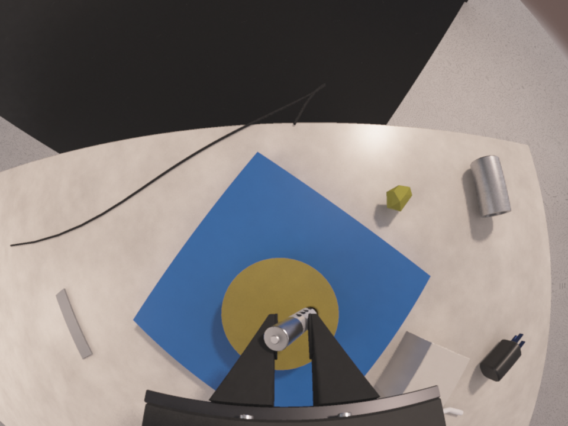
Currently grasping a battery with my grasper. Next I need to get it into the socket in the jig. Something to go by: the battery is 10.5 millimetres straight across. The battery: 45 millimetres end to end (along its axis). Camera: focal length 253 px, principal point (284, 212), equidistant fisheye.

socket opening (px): (310, 315)
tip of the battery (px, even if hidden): (308, 316)
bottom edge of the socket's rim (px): (310, 323)
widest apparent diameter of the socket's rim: 17 px
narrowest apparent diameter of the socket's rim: 16 px
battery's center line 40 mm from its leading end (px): (279, 336)
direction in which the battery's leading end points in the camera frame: [0.37, 0.18, 0.91]
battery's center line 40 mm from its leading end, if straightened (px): (317, 336)
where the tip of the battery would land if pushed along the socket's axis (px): (303, 306)

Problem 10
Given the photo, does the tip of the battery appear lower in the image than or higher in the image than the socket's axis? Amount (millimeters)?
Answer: higher, 6.1 mm

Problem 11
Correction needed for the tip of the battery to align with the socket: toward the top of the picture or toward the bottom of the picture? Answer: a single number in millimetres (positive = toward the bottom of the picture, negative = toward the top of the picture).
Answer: 6.1

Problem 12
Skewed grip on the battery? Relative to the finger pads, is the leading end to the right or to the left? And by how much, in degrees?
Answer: right, 22 degrees

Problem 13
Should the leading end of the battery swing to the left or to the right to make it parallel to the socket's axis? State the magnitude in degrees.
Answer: left, 22 degrees

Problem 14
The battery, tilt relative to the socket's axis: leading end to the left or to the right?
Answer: right
